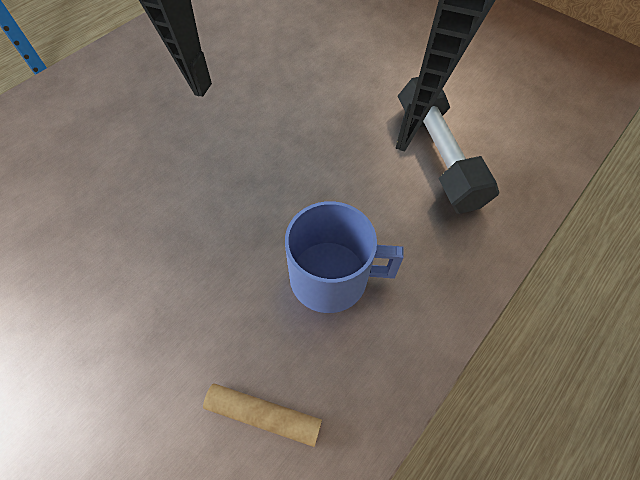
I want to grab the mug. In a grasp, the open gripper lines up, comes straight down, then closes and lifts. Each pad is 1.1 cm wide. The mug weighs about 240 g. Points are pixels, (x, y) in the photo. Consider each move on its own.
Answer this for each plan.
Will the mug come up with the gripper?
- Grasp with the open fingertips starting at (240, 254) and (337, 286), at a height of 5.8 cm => No.
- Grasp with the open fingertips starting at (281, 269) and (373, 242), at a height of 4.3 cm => Yes.
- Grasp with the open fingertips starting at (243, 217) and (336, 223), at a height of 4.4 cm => No.
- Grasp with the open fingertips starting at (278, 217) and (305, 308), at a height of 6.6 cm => No.
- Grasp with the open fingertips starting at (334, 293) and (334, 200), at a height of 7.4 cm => Yes.
